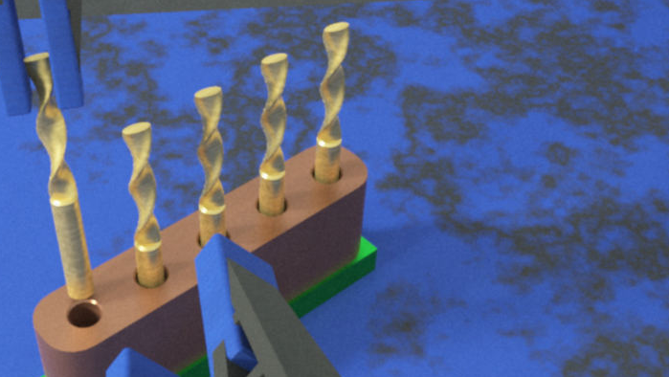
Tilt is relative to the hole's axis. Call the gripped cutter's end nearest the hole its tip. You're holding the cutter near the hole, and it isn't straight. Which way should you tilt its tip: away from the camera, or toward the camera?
away
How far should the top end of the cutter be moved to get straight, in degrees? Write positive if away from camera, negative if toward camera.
-10°
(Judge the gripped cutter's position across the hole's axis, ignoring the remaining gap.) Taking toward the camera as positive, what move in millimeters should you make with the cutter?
6.3 mm
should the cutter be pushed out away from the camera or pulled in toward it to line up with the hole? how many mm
pulled in toward the camera, 6.3 mm
